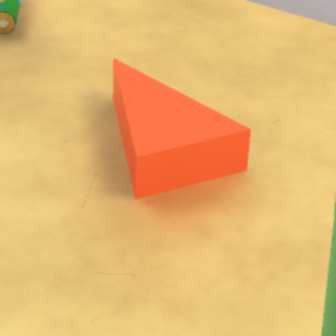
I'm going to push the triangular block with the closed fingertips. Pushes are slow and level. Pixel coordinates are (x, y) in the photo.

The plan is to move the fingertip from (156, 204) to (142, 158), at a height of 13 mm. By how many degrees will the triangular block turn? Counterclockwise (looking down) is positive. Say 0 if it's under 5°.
-13
